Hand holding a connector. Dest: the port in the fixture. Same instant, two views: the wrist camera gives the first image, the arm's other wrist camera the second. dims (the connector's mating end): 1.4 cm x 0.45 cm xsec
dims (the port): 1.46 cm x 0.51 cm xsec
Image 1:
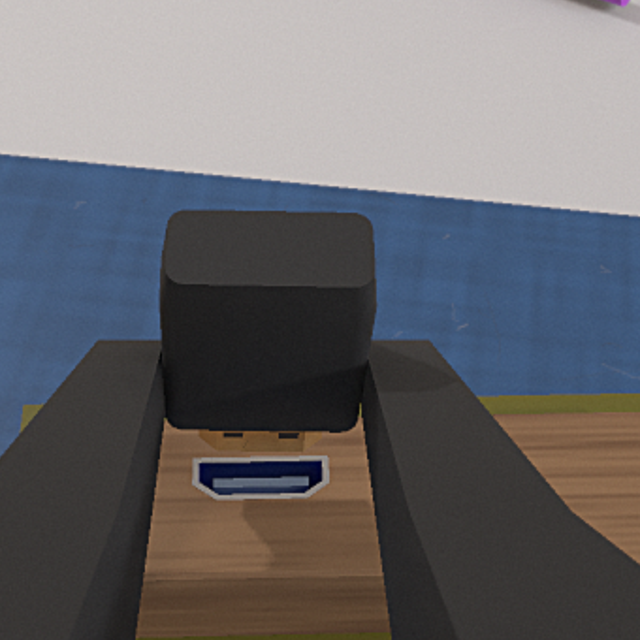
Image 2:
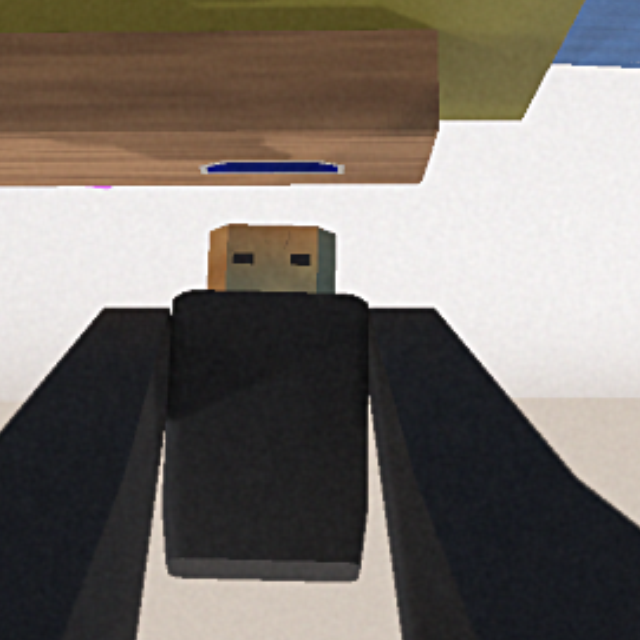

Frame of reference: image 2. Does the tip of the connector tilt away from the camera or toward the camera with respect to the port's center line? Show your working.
If it were straight, the connector would be seen about 80° from end-on
It's seen about 64° from end-on
Its rear end leans 80 - 64 = 16° toward the camera, so its tip points away from the camera
=> away
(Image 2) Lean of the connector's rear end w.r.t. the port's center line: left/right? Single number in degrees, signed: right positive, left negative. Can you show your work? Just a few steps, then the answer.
Tip at (272, 232)
30 mm back along its center line: (265, 493)
If it were straight, that would be at (272, 505)
The difference has a component of 7.3 px left
At about 9.49 px/mm, that's 7.3 / 9.49 = 0.8 mm
Its rear end leans asin(0.8 / 30) = 2° that way, so its tip points right
=> -2
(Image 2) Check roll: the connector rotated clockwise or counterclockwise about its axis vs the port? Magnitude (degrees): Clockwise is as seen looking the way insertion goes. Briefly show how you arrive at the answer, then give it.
Across its tip, its midline runs from (209, 231) to (336, 234)
Matched to the port, that would run from (209, 231) to (336, 233)
So it's rolled about 2° clockwise
=> 2 degrees clockwise
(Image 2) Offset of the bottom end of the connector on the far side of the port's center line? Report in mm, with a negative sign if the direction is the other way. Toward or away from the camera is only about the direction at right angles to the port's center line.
0.0
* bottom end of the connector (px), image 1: (260, 434)
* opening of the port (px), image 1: (260, 477)
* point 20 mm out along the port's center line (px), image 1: (260, 355)
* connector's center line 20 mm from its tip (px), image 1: (264, 346)
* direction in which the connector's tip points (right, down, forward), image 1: [-0.03, 0.51, 0.86]
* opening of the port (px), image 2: (271, 167)
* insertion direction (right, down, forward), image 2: [0.00, -0.99, 0.14]
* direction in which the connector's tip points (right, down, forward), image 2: [0.03, -0.92, 0.40]
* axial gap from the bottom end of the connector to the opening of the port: 7.4 mm
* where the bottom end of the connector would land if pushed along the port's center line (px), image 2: (272, 167)
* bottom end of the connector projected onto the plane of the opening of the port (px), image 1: (260, 478)
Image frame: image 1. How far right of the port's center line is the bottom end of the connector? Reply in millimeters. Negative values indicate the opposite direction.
-0.1
